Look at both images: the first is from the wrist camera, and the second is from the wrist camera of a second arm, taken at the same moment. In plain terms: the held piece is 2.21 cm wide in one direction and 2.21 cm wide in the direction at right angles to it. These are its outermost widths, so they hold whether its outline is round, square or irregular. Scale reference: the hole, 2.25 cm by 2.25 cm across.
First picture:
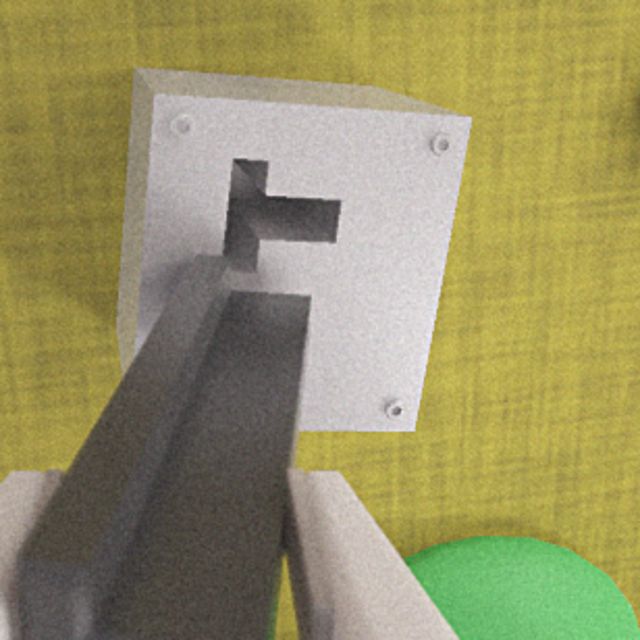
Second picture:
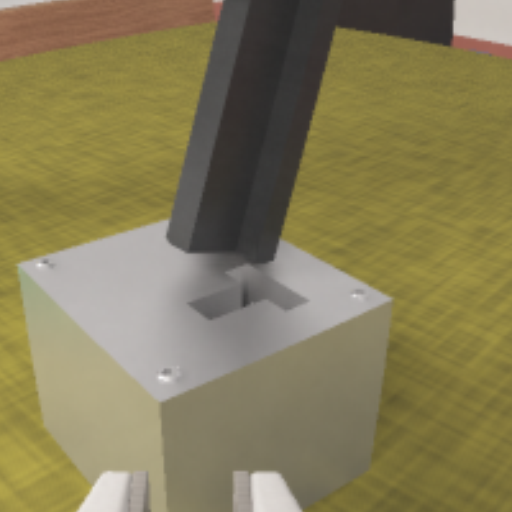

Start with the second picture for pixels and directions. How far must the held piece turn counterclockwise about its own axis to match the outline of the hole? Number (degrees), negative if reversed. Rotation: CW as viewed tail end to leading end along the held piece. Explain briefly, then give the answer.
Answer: Across its leading end, its midline runs from (184, 236) to (237, 263)
Matched to the hole, that would run from (187, 236) to (234, 263)
So it's rolled about 5° counterclockwise
Final answer: -5
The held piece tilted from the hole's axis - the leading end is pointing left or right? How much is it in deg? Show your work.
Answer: Leading end at (210, 249)
50 mm back along its center line: (261, 46)
If it were straight, that would be at (206, 43)
The difference has a component of 55.3 px right
At about 4.45 px/mm, that's 55.3 / 4.45 = 12.4 mm
Its tail end leans asin(12.4 / 50) = 14° that way, so its leading end points left
Final answer: Left, 14°
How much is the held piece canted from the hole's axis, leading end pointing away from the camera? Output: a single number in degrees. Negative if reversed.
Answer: -12
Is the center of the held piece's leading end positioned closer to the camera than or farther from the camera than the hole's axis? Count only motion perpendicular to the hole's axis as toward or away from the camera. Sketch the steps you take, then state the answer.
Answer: The second picture: leading end at (210, 249), hole at (239, 296)
The first picture: leading end at (253, 310), hole at (283, 218)
Let g be the gap along the axis, d the offset away from the second picture's camera, and s the offset to the right in the second picture
s ≈ -6.7 mm
In the second picture it looks 11.3 mm out along the axis: 0.87 g + 0.5 d + 0.01 s = 11.3
In the first picture it looks -16.1 mm across the axis (right is positive): -0.99 d - 0.12 s = -16.1
Solving: g = 3.3 mm, d = 17.1 mm
Final answer: Farther
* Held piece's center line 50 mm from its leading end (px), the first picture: (212, 444)
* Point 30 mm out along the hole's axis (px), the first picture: (330, 270)
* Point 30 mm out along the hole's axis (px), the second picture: (239, 169)
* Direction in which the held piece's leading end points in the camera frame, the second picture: [-0.24, 0.94, 0.25]
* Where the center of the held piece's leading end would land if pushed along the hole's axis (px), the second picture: (210, 261)
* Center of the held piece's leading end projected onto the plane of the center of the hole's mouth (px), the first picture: (250, 303)
